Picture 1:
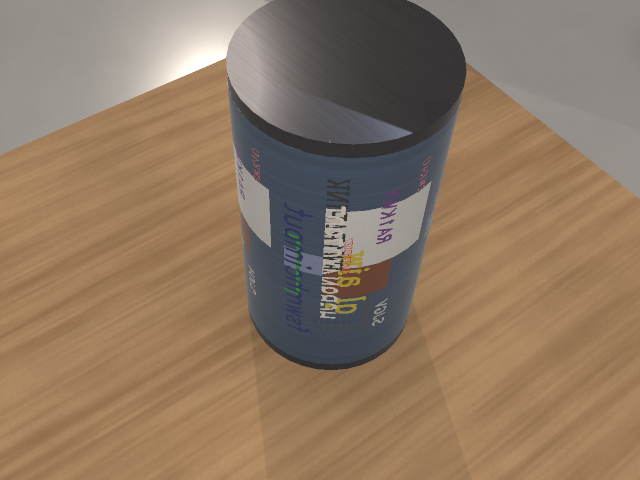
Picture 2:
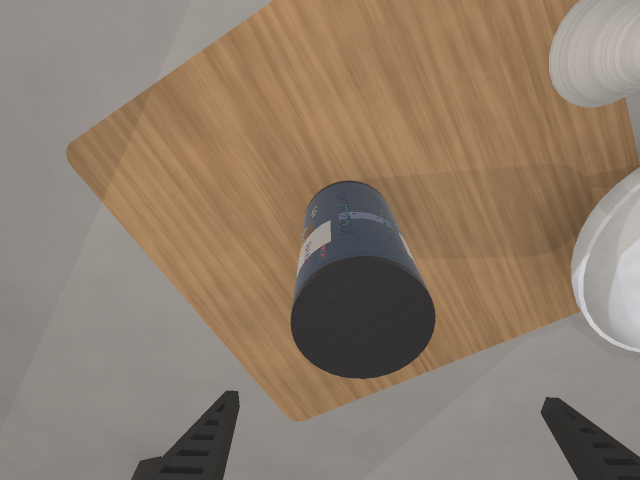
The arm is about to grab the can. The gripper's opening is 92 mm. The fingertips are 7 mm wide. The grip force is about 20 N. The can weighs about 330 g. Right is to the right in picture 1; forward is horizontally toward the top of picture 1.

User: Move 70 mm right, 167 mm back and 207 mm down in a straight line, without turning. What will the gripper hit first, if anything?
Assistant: The can
